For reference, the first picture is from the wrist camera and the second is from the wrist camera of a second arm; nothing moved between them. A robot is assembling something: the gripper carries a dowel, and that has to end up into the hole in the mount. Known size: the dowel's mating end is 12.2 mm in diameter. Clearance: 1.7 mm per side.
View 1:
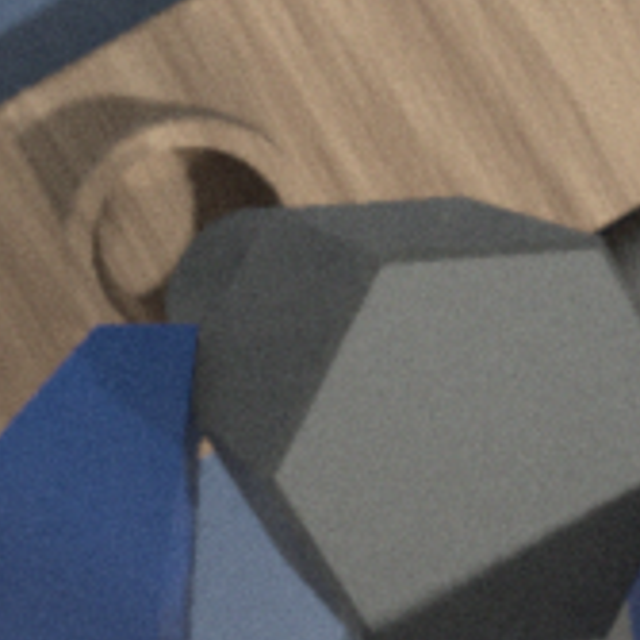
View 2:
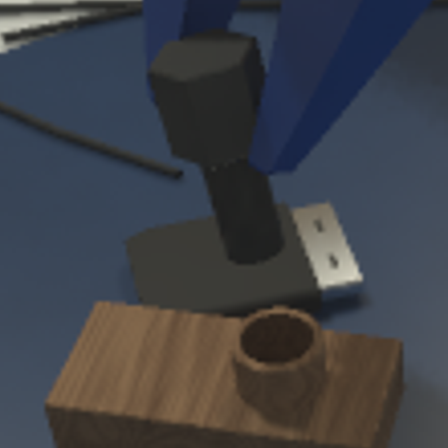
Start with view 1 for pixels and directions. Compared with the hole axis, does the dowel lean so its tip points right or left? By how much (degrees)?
11.3 degrees left
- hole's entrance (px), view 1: x=193, y=247
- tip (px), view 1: x=258, y=301
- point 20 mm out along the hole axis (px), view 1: x=198, y=289
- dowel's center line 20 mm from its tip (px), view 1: x=347, y=358
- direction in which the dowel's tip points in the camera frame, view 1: [-0.28, -0.09, 0.96]
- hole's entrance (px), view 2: x=276, y=338
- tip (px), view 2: x=255, y=247
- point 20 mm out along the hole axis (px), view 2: x=268, y=265
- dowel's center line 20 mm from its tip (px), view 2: x=231, y=160
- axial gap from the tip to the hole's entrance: 22.3 mm
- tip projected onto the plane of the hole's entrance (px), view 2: x=265, y=329
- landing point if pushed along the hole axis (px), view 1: x=243, y=252
